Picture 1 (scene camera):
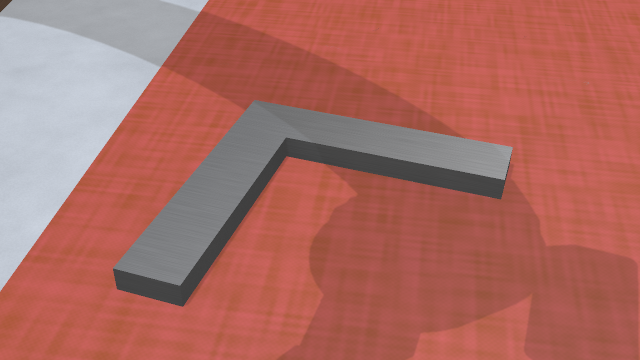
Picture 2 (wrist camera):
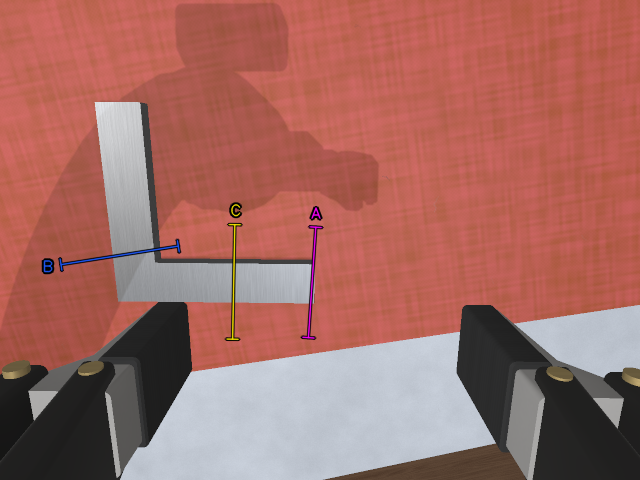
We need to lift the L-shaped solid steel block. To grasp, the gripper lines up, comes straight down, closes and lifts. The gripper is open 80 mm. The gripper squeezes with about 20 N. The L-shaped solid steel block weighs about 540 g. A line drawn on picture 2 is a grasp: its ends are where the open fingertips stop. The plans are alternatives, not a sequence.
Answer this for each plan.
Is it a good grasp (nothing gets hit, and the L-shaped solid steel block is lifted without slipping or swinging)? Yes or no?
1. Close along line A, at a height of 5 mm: No
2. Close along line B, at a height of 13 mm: No
